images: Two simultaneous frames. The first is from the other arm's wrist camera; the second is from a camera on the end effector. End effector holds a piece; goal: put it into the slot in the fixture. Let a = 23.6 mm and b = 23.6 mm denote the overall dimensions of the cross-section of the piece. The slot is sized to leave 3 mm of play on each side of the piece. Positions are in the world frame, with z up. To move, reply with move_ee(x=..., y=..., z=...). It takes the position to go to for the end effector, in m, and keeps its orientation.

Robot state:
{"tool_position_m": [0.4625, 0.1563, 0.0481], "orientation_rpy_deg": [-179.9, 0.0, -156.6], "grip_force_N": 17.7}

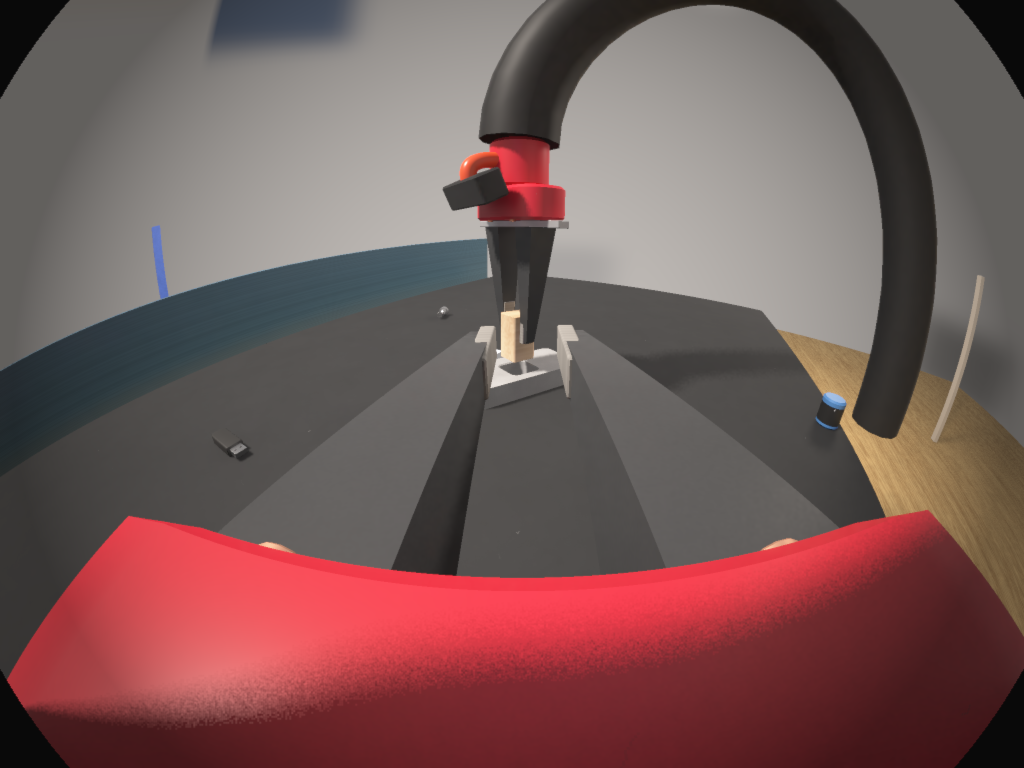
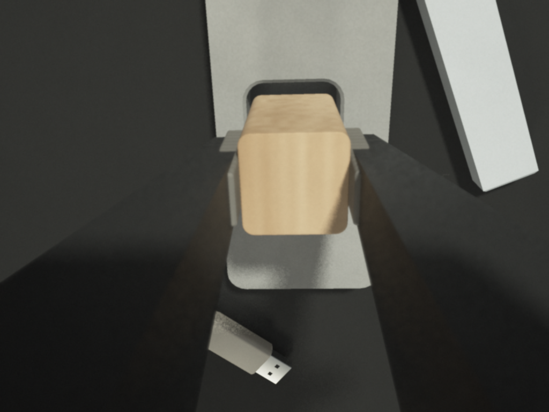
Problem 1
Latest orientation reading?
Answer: [-179.9, 0.0, -156.6]

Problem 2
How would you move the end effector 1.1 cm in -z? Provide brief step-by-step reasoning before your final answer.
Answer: Now at [0.4625, 0.1563, 0.0481]
Move by [0.0000, 0.0000, -0.0110]
x: 0.4625 + 0.0000 = 0.4625
y: 0.1563 + 0.0000 = 0.1563
z: 0.0481 - 0.0110 = 0.0371
Final answer: move_ee(x=0.4625, y=0.1563, z=0.0371)
